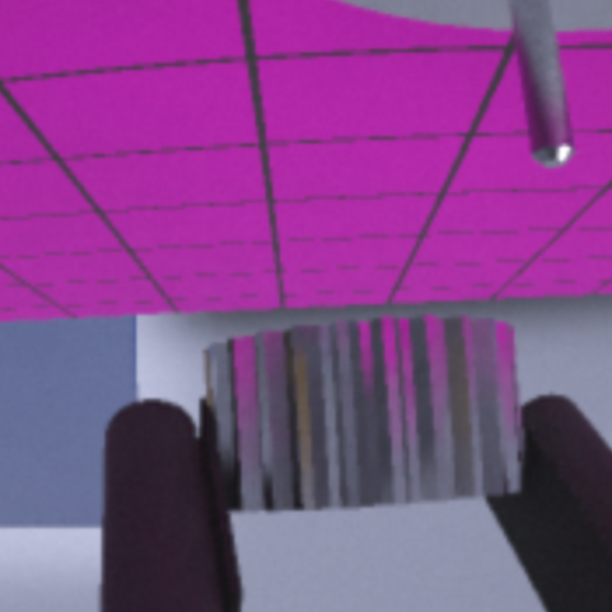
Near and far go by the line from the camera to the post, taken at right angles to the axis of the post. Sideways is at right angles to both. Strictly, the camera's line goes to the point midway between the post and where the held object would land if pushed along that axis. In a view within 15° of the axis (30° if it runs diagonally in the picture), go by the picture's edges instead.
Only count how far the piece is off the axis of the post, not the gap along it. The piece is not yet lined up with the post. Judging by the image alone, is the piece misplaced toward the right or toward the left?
Toward the left

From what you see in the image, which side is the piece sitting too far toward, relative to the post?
The left

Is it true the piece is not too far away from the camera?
Yes

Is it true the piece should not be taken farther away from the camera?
No

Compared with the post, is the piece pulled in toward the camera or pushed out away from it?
Pulled in

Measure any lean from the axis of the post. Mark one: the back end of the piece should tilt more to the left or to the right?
left

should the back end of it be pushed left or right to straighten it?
left

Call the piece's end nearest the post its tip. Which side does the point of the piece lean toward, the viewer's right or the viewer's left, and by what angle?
The viewer's left, 2°
